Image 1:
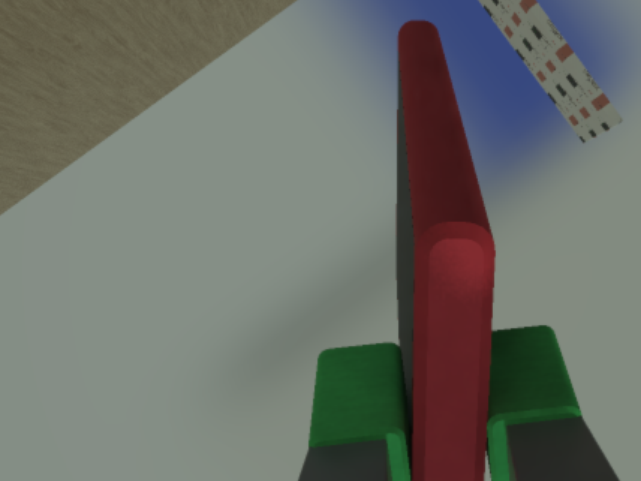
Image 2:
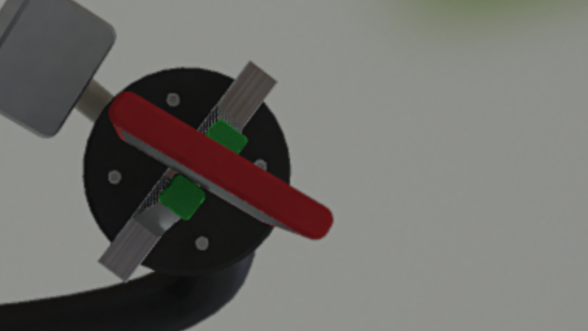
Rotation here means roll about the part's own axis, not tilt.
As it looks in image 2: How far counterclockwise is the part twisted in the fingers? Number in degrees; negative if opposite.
+7
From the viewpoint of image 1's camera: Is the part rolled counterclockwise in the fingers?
No
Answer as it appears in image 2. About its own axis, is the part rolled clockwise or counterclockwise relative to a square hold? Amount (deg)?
7° counterclockwise
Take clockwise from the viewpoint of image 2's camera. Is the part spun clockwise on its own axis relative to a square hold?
No
